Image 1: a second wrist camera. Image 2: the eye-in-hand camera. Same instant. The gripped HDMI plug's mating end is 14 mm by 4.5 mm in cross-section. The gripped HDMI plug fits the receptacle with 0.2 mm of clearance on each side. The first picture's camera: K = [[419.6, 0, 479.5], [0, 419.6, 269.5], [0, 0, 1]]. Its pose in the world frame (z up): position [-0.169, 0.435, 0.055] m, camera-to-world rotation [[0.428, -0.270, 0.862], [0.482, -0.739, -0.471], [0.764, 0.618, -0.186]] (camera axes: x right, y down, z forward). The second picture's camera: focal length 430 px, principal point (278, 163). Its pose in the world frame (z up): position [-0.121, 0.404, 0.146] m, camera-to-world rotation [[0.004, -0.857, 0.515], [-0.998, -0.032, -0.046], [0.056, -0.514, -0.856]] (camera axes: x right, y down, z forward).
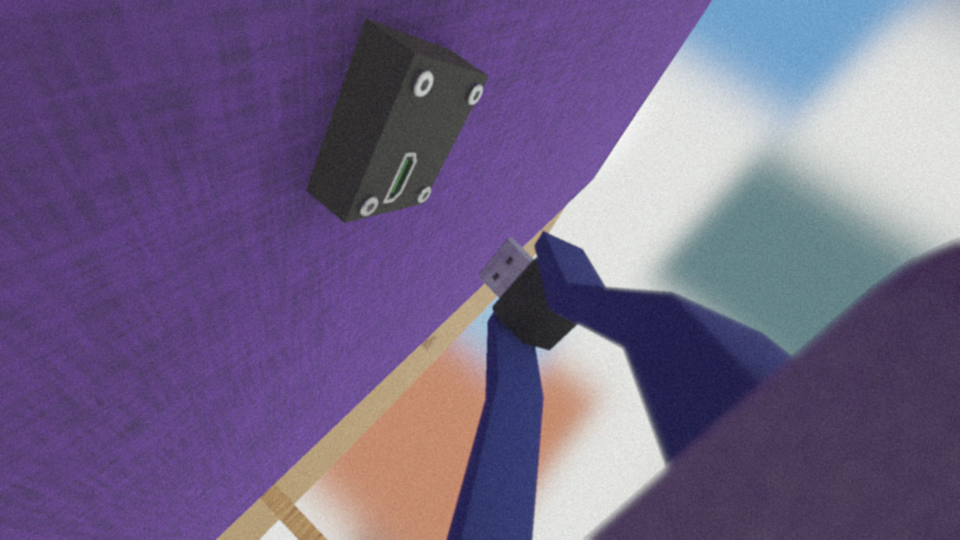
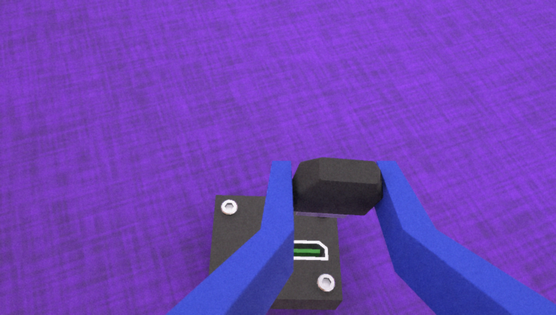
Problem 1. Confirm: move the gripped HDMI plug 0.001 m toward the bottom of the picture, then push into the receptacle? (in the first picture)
No. That move goes the wrong way. Swing the gripped HDMI plug's tail end 7 deg toward the top of the picture and 3 deg to the far side, pivoting on its tip. Shift the gripped HDMI plug 0.001 m toward the top of the picture. Then push it straight in.
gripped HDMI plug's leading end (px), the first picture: (495, 255)
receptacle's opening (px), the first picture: (401, 178)
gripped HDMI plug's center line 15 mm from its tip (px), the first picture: (534, 296)
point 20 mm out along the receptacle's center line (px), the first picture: (454, 220)
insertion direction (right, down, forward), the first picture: [-0.76, -0.62, 0.19]
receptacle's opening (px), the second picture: (304, 250)
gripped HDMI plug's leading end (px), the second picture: (320, 209)
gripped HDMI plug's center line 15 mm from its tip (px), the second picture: (333, 190)
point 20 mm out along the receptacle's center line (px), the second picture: (311, 228)
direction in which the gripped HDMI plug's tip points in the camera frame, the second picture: [-0.15, 0.42, 0.90]
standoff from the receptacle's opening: 0.035 m
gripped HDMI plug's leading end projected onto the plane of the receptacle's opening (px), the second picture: (306, 251)
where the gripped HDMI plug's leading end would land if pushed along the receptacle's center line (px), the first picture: (399, 179)

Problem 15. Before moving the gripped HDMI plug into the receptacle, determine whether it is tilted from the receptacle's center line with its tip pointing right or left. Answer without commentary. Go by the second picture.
left

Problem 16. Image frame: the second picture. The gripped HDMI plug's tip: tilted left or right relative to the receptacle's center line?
left
